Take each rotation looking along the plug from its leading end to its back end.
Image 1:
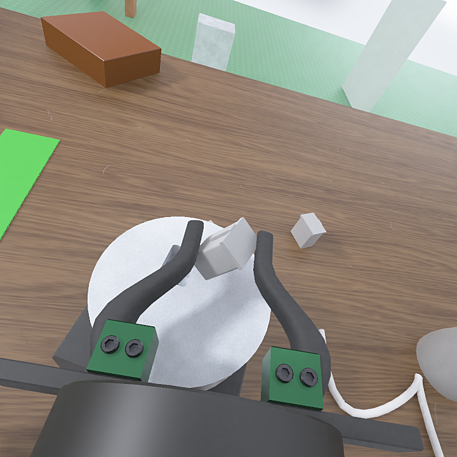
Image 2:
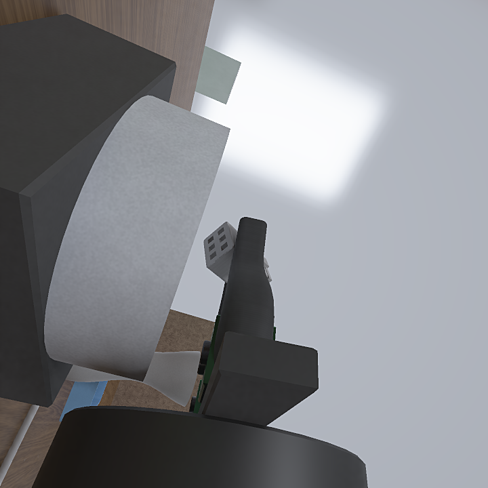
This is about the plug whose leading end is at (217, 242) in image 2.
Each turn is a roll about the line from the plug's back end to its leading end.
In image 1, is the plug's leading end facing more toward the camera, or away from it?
away
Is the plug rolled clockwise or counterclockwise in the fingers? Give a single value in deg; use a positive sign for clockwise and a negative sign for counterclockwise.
-26
